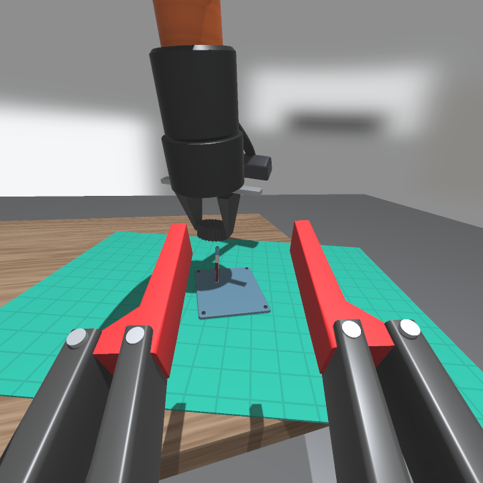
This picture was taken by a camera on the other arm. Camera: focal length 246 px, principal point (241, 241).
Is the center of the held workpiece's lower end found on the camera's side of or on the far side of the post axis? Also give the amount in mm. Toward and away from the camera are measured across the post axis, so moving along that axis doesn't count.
Can't tell exactly from this view: probably between 2.0 mm to the camera's side and 11.0 mm to the far side. I'd look again from closer, or from another side.

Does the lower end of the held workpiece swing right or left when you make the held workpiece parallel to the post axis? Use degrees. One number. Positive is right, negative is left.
3

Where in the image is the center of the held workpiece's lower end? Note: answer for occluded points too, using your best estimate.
(213, 235)

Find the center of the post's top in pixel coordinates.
(217, 246)

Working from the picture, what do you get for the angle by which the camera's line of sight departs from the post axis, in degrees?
66

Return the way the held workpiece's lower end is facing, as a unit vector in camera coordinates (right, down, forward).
[-0.10, 0.93, 0.37]

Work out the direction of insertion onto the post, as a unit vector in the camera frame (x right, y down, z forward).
[-0.05, 0.92, 0.38]

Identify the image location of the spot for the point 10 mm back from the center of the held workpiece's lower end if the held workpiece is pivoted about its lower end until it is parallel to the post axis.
(213, 228)

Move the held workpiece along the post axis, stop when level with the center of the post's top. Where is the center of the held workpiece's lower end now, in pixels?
(212, 245)
